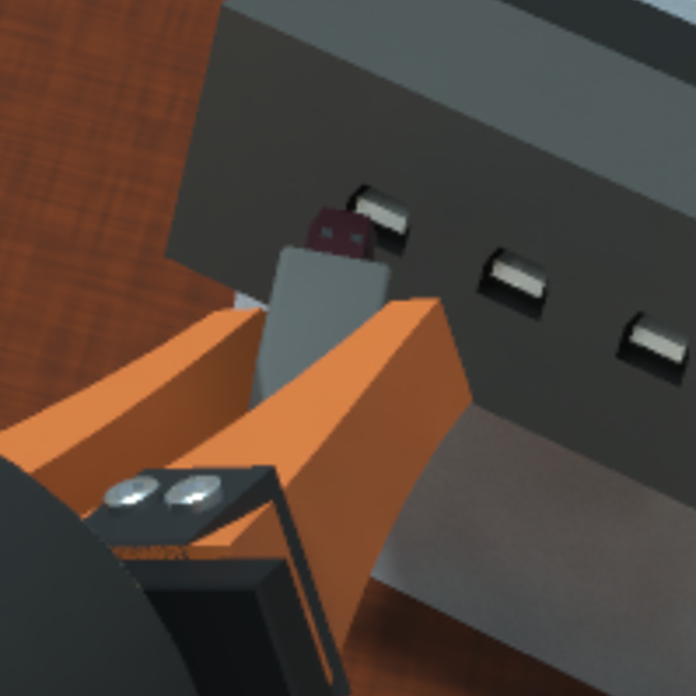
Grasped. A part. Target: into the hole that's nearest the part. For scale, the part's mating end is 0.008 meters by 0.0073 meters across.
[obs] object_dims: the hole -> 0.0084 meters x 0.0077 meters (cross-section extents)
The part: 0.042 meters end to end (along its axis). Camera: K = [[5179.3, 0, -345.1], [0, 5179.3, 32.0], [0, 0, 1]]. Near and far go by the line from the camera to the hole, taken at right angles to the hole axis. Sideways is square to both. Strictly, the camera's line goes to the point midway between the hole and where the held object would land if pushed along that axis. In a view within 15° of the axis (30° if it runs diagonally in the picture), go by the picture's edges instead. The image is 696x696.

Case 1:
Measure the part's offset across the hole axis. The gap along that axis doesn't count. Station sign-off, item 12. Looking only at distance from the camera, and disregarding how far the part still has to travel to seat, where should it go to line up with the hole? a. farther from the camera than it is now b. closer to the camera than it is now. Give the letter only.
a
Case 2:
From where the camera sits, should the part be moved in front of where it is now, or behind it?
behind
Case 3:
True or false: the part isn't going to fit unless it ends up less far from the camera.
False
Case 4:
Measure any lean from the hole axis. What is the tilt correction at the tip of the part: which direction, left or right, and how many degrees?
Right, 17°
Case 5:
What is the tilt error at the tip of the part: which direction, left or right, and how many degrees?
Left, 17°
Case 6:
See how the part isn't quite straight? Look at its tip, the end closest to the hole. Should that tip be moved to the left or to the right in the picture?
Right
